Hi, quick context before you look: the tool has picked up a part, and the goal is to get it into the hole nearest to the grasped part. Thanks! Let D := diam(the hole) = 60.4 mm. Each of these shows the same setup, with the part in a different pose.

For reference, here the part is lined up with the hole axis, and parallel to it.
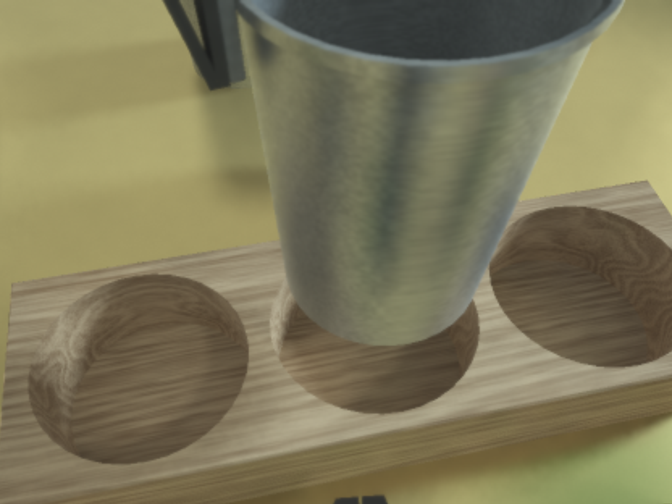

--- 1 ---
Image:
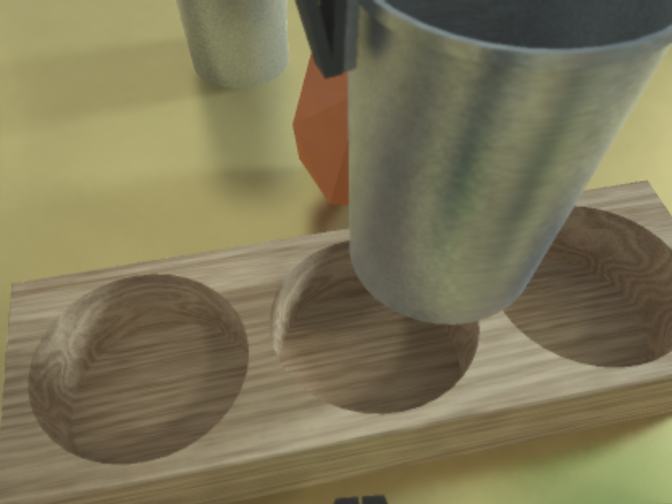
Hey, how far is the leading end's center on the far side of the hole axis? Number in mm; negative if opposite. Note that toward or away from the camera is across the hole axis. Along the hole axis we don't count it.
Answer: +11.6

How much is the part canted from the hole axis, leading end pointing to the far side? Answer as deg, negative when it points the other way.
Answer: 0

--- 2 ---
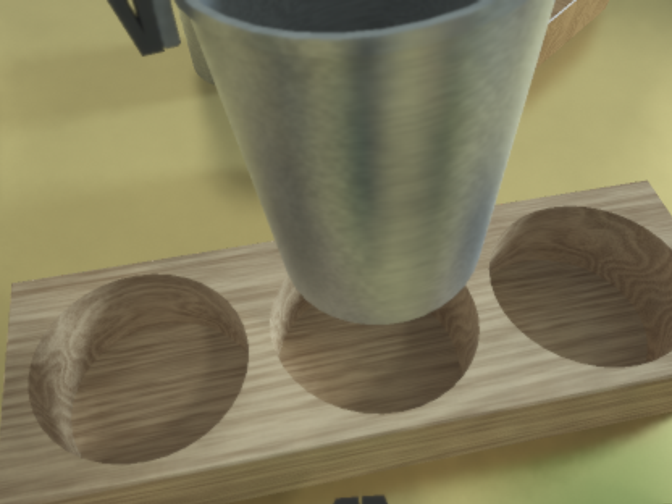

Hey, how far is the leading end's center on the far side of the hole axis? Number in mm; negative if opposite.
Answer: +2.8

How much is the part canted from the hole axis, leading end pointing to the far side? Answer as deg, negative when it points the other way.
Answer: +4
